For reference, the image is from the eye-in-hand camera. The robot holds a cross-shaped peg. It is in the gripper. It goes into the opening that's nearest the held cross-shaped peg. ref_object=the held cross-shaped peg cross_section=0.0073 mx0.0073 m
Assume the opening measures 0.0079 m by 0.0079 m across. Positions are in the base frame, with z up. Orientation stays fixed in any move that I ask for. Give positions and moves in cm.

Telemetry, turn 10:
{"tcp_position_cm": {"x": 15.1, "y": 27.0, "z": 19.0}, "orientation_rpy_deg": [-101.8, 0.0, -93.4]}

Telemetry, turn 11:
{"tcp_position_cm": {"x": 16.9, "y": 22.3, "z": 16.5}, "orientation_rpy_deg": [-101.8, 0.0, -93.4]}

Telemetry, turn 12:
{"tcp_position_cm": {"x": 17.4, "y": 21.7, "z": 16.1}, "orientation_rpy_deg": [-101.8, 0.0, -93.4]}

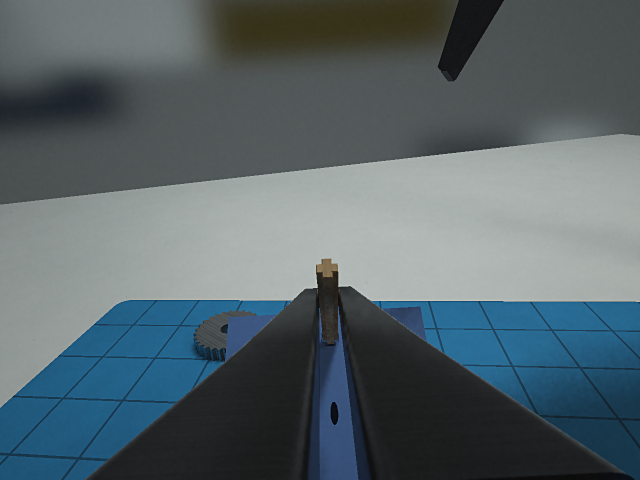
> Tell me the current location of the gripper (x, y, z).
{"x": 17.4, "y": 21.7, "z": 16.1}
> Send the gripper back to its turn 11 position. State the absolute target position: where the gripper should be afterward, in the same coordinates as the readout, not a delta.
{"x": 16.9, "y": 22.3, "z": 16.5}
